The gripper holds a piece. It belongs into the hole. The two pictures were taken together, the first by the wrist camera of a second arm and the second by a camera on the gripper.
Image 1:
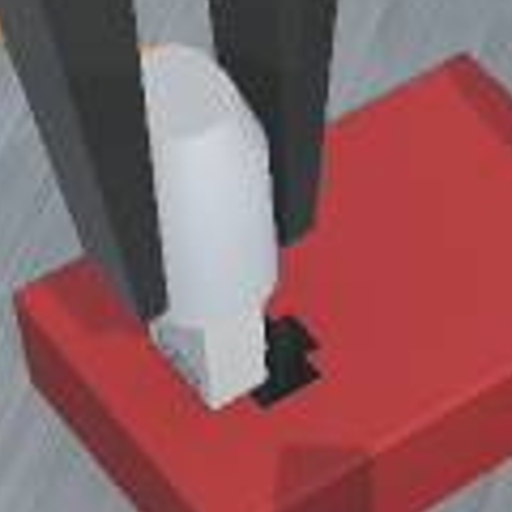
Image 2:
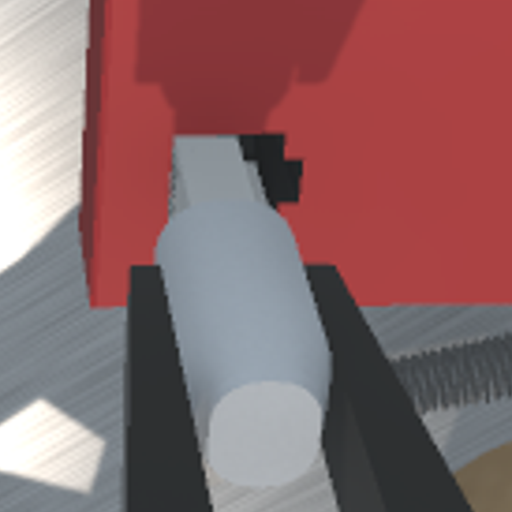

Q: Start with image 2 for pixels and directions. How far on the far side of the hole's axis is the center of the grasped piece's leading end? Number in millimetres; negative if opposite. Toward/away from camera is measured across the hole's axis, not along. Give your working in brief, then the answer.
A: Image 2: tip at [200, 180], hole at [246, 182]
Image 1: tip at [208, 361], hole at [259, 355]
Let g be the gap along the axis, d the offset away from image 2's camera, and s the offset to the right in image 2
s ≈ -4.7 mm
In image 2 it looks -1.4 mm out along the axis: 0.58 g + 0.81 d + 0.02 s = -1.4
In image 1 it looks -0.1 mm out along the axis: 0.62 g - 0.54 d + 0.57 s = -0.1
Solving: g = 1.7 mm, d = -2.8 mm
So: -2.8
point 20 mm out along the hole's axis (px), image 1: [246, 228]
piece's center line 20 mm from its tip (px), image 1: [192, 233]
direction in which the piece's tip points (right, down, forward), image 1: [0.00, 0.61, 0.79]
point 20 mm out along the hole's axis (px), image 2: [279, 297]
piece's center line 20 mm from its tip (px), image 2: [230, 297]
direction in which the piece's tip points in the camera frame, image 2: [-0.01, -0.47, 0.88]
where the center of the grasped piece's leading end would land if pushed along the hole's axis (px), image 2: [198, 171]
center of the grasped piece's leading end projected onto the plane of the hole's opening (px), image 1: [209, 371]

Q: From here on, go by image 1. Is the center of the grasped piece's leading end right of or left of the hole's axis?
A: left

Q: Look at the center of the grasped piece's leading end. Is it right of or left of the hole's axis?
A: left
